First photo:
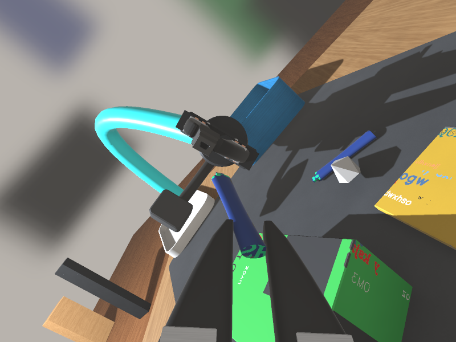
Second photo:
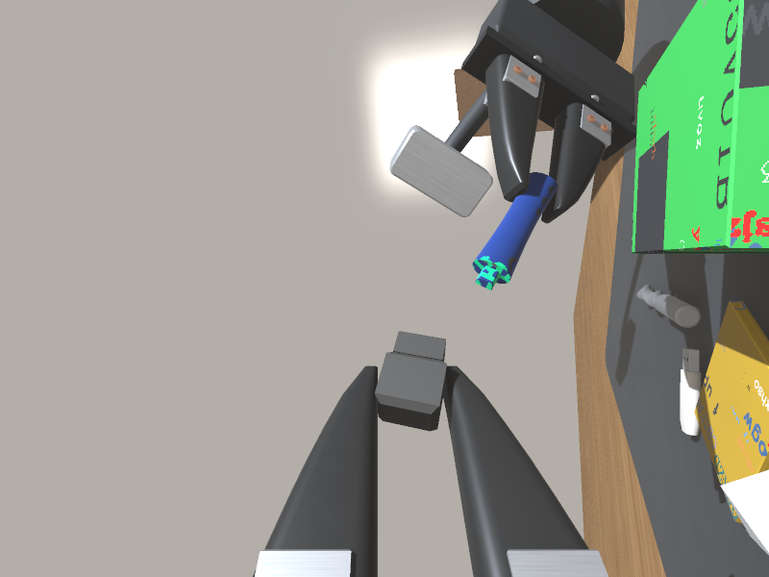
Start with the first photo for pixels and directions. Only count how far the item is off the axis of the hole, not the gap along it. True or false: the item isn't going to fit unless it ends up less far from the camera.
True
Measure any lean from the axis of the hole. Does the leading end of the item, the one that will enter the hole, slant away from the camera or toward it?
toward
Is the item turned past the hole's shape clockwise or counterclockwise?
counterclockwise
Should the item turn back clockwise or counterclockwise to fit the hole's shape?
clockwise
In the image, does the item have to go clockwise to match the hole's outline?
Yes.
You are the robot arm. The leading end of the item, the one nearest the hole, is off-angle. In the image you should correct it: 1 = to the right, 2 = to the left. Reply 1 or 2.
1
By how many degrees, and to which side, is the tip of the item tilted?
16° to the left
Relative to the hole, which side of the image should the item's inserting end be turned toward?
Right
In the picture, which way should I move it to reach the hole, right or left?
left
